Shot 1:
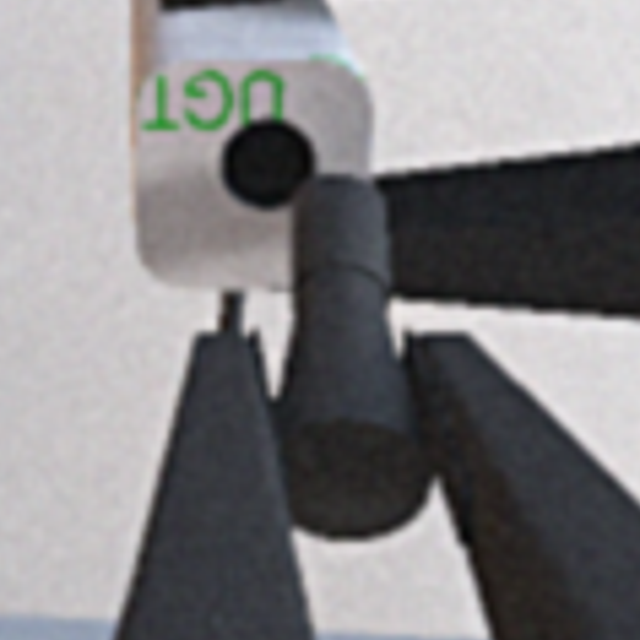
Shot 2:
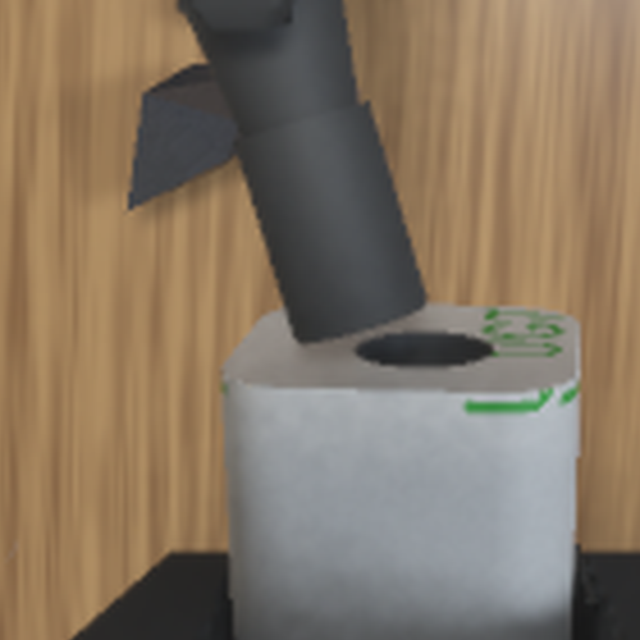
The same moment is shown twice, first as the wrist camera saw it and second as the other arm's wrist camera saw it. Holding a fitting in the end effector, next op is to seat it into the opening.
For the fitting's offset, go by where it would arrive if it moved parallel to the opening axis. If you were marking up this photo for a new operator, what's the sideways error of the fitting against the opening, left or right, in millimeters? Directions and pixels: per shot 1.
Right, 6 mm
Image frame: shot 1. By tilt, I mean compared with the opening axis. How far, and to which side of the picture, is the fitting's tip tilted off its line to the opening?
10° to the right
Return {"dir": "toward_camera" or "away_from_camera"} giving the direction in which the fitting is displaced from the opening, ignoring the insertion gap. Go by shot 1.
{"dir": "away_from_camera"}
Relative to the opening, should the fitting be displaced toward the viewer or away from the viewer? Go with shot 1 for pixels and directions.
Toward the viewer
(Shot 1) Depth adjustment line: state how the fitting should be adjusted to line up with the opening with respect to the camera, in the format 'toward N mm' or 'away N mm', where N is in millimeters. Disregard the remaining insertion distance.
toward 6 mm
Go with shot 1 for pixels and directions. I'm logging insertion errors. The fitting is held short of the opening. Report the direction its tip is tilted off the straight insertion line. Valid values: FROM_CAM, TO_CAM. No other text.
TO_CAM
